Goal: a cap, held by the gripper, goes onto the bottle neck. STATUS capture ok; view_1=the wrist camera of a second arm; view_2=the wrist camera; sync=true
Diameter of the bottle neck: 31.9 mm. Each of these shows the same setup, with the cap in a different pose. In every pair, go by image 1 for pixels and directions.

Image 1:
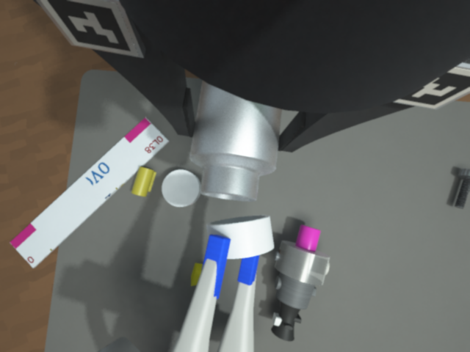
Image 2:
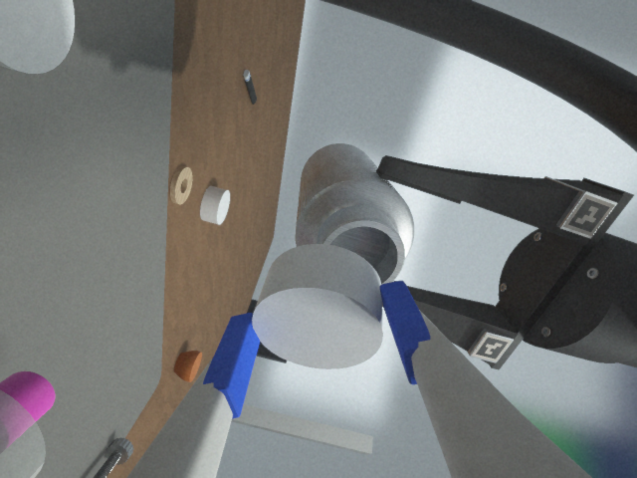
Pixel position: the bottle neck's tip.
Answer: [228, 197]

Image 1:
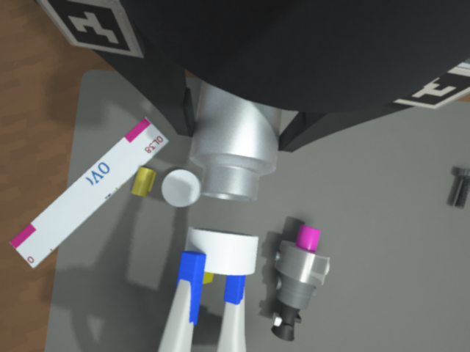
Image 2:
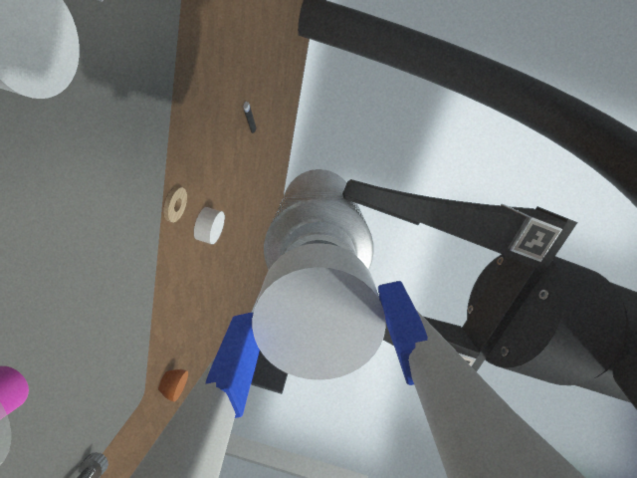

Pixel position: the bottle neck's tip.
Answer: [228, 197]
